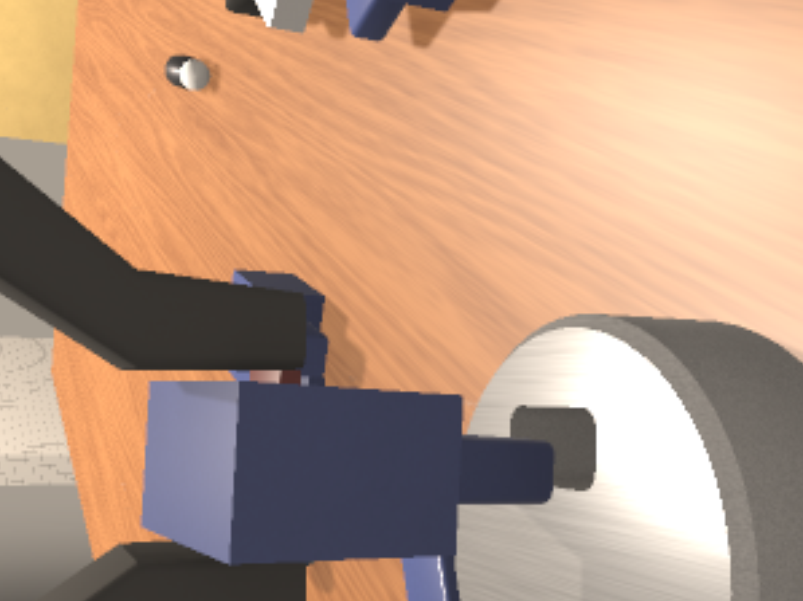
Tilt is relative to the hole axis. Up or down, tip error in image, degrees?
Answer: Down 2°

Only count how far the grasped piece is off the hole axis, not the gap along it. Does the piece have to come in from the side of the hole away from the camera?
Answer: Yes

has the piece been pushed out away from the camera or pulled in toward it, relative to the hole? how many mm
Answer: pushed out away from the camera, 5 mm

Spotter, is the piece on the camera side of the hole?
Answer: No

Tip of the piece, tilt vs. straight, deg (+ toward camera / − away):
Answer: -6°

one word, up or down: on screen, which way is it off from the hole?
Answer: down

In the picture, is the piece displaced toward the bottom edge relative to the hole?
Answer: Yes
